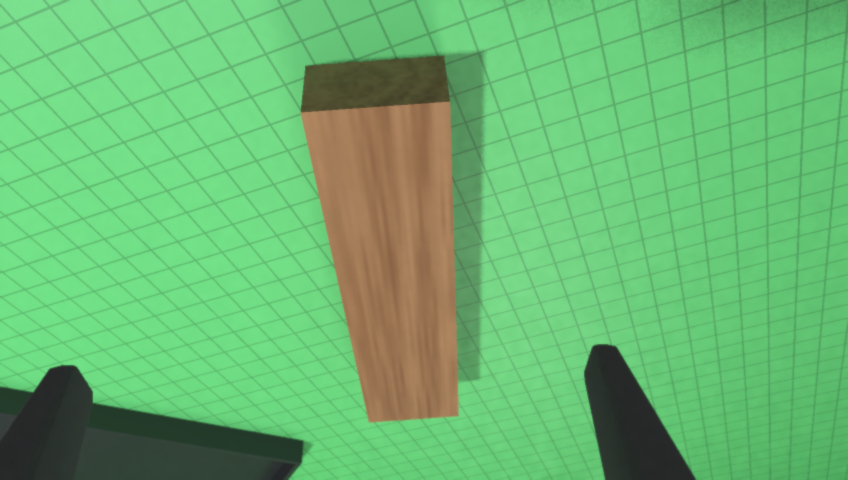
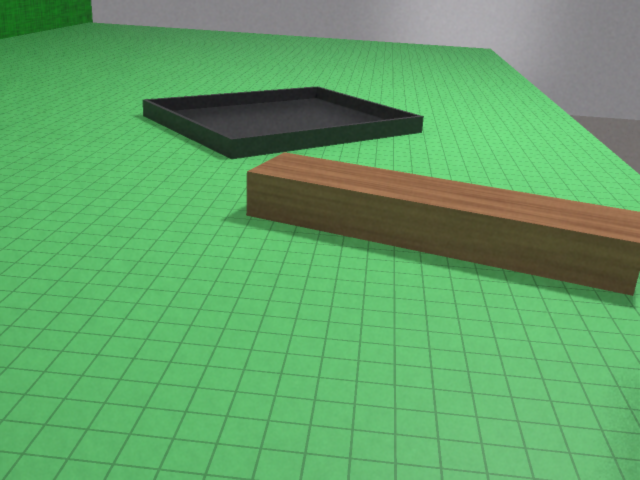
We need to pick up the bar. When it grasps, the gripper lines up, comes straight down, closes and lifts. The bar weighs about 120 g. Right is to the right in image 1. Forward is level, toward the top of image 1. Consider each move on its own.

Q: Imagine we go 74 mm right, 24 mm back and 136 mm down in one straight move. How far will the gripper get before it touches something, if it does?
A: About 121 mm

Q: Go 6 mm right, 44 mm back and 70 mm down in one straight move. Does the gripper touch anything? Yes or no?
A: No

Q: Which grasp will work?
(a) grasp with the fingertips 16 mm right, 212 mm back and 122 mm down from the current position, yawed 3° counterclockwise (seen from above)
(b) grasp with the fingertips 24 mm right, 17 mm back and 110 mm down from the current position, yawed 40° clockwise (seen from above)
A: (a)

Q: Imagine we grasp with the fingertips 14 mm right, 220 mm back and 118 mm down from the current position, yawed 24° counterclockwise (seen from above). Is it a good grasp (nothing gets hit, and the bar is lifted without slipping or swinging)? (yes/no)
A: no

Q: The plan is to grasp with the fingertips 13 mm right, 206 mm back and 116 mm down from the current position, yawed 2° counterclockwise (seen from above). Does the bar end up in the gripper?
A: Yes

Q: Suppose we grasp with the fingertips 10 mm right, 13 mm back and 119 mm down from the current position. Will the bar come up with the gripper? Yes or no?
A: No

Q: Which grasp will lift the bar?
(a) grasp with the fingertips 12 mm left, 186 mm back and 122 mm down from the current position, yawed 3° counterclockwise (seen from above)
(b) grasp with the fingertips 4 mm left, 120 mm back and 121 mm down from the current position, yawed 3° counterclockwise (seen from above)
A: (b)

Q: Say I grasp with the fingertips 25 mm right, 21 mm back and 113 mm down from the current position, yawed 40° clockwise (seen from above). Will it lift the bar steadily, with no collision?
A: No
